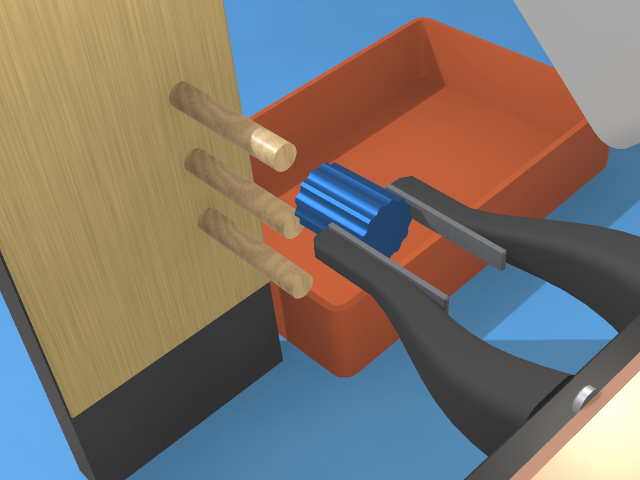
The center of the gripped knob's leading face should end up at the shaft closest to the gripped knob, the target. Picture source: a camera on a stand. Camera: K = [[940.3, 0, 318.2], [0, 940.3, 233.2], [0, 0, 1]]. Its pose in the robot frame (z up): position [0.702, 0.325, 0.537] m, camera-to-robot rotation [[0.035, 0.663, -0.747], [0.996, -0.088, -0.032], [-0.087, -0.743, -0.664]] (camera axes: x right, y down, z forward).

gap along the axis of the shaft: 11 mm
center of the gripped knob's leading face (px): (320, 194)
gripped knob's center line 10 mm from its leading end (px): (352, 213)
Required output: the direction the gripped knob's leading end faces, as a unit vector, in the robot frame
[-0.73, -0.68, -0.01]
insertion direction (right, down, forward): [-0.68, -0.44, 0.59]
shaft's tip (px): (284, 157)
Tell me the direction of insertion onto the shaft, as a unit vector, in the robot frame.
[-0.76, -0.65, 0.00]
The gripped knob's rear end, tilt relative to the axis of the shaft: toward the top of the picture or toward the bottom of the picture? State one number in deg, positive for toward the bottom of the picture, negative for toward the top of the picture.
-2
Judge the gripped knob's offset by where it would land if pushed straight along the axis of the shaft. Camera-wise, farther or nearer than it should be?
Farther
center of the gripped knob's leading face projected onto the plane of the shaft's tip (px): (287, 174)
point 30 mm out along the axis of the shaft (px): (381, 215)
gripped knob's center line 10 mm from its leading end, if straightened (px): (351, 214)
